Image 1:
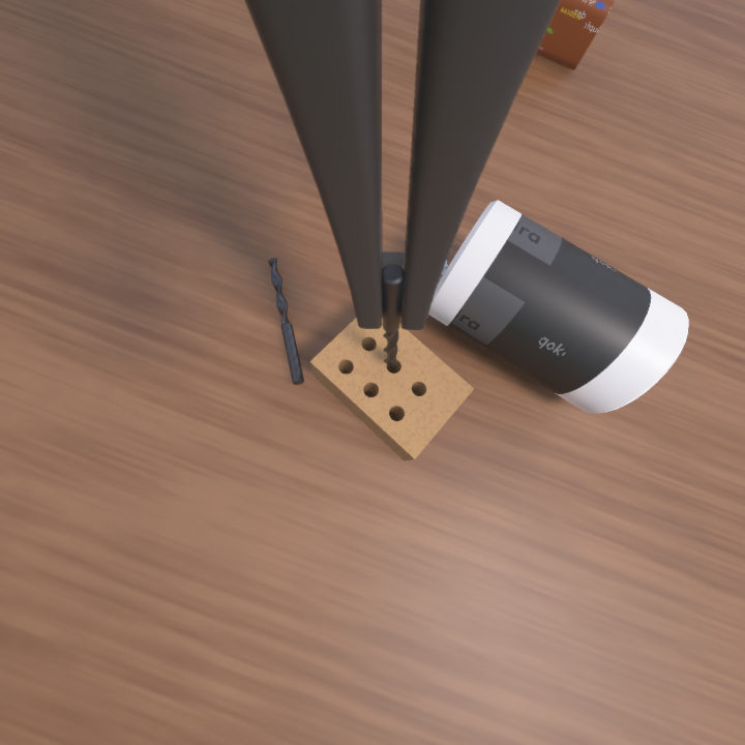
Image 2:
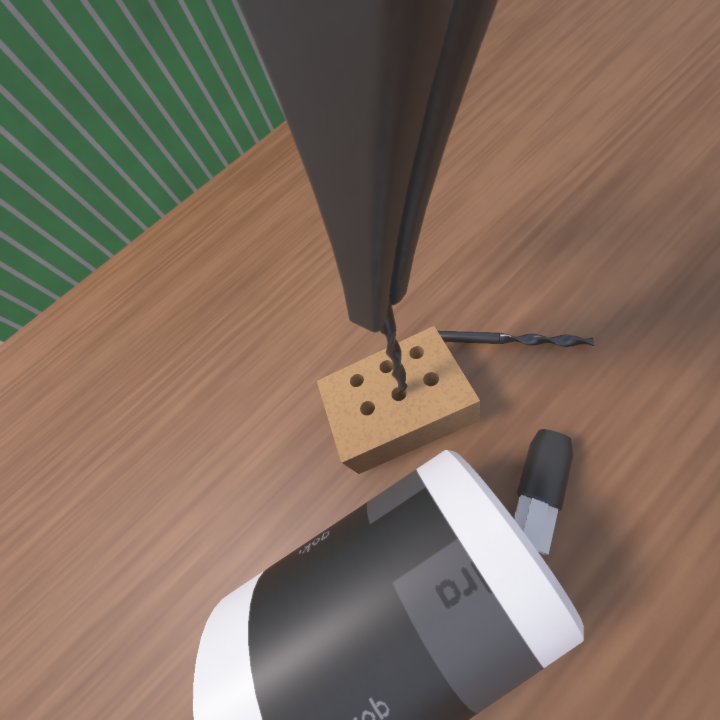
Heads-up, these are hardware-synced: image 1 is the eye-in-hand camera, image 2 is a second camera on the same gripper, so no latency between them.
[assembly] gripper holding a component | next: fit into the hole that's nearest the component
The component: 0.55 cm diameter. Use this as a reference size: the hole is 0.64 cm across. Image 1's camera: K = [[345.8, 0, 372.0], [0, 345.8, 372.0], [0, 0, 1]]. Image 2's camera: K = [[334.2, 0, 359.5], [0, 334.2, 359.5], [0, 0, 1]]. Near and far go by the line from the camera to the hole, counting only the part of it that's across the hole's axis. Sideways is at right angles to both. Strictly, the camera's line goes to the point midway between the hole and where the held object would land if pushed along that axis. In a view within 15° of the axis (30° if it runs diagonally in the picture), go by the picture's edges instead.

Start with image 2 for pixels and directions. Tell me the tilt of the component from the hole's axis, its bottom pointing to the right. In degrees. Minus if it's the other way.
-6
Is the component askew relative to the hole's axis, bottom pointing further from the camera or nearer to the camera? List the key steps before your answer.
Bottom at (402, 388)
30 mm back along its center line: (391, 342)
If it were straight, that would be at (384, 351)
The difference has a component of 6.1 px further from the camera
At about 2.5 px/mm, that's 6.1 / 2.5 = 2.4 mm
Its tail end leans asin(2.4 / 30) = 5° that way, so its bottom points nearer to the camera
Final answer: nearer
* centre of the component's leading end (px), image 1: (390, 362)
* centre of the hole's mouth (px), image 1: (393, 366)
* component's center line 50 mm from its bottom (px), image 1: (391, 306)
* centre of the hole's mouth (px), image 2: (398, 393)
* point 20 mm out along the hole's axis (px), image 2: (387, 371)
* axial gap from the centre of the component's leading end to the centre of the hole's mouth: 1.9 mm
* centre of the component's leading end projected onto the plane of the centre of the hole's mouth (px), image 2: (403, 390)
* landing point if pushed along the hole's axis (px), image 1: (389, 363)
